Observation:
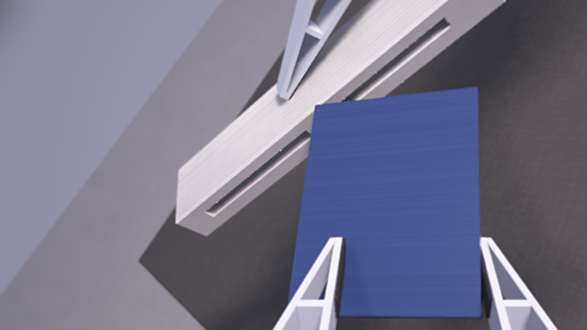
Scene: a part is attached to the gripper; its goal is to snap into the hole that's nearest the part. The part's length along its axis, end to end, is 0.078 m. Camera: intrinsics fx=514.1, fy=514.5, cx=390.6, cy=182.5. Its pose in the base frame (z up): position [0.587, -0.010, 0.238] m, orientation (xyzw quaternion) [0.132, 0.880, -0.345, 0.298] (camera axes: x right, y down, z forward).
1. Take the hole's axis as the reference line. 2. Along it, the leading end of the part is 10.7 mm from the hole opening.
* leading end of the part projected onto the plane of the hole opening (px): (387, 80)
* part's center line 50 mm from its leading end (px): (385, 229)

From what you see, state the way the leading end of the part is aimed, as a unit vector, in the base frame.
[-0.26, -0.94, 0.21]

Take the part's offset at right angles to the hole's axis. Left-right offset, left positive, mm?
-2 mm

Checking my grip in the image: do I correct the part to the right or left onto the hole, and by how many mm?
Left, 2 mm
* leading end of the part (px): (393, 98)

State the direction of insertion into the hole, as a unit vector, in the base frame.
[0.14, -0.98, 0.14]
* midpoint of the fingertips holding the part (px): (410, 247)

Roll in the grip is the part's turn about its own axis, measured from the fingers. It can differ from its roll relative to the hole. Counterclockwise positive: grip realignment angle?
-15°

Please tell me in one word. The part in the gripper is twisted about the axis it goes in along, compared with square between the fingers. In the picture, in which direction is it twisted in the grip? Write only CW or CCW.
CCW

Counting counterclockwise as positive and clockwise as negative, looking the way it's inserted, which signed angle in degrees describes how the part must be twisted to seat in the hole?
21°

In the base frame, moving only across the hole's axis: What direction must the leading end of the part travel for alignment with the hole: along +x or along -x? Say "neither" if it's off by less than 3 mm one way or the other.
neither

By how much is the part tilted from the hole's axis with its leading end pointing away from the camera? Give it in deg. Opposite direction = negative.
-13

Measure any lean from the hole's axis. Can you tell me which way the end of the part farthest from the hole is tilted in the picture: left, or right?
Left

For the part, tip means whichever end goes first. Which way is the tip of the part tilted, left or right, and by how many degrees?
Right, 20 degrees
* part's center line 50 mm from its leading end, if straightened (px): (432, 202)
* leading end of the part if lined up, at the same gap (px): (387, 93)

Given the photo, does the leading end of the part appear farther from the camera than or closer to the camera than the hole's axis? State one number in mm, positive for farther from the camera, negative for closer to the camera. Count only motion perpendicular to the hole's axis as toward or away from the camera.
3

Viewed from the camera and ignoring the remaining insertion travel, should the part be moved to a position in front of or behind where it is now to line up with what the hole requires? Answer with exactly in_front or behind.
in_front
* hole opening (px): (381, 75)
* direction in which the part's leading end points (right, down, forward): [0.05, -0.91, 0.41]
